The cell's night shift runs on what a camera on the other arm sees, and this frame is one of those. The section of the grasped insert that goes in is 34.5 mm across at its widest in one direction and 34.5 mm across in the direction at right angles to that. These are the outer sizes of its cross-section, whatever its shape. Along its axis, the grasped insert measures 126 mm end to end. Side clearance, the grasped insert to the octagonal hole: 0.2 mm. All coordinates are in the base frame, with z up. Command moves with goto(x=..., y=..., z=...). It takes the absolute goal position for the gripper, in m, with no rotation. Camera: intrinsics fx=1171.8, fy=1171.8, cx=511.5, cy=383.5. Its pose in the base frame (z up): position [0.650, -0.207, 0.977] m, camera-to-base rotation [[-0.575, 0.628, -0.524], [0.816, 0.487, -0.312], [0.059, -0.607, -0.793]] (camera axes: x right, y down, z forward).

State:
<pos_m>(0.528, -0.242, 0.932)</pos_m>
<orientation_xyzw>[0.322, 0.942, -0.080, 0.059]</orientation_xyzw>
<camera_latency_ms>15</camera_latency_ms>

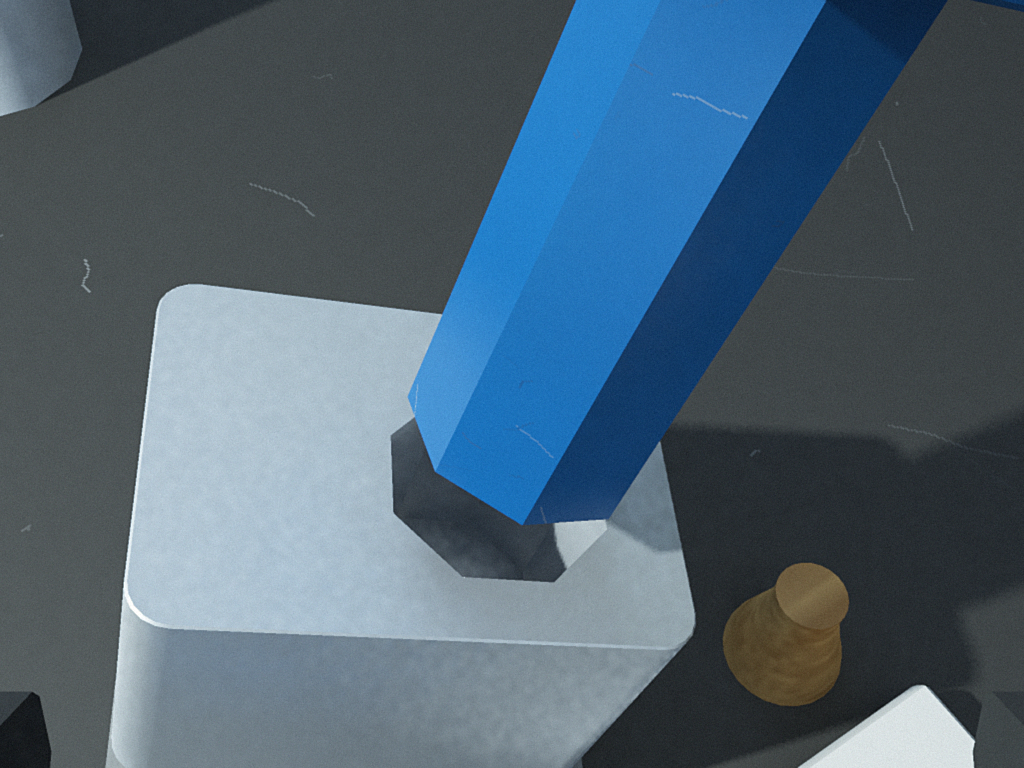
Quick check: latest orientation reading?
[0.322, 0.942, -0.080, 0.059]
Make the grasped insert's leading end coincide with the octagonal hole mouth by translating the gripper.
goto(x=0.530, y=-0.245, z=0.918)
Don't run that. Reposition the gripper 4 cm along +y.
goto(x=0.528, y=-0.202, z=0.932)
